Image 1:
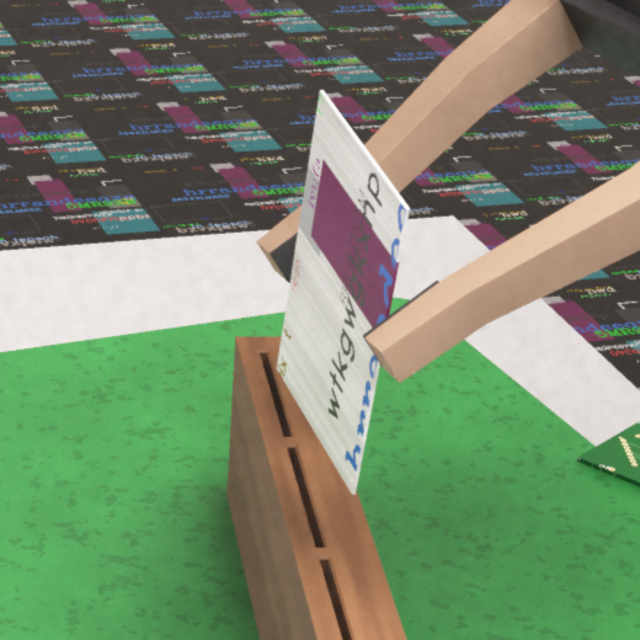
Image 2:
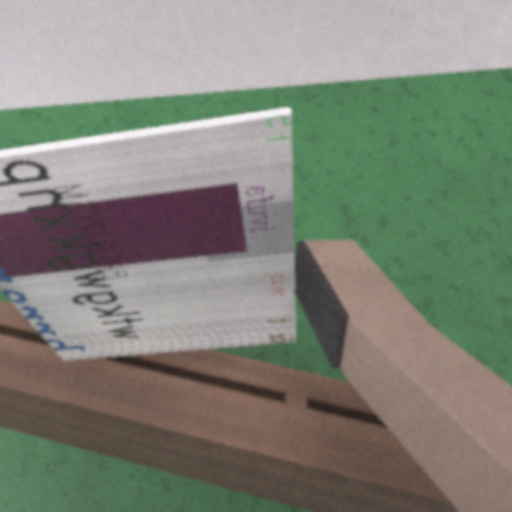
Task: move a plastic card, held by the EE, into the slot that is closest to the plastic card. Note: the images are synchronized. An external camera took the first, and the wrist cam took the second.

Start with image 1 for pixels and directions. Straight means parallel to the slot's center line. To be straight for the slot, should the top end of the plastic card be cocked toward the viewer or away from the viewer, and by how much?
Away from the viewer, 10.5°

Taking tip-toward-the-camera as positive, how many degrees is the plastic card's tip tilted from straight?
-10.5 degrees

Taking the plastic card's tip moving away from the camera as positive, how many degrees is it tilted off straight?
10.5°

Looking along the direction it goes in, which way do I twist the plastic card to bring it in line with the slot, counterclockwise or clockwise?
Twist it 14.4° clockwise.

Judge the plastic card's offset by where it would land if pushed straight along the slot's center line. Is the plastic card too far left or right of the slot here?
right

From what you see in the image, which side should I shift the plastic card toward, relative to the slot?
The left

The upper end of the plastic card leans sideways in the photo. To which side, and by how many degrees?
Right, 4.4°

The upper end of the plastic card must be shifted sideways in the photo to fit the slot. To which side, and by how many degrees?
Left, 4.4°
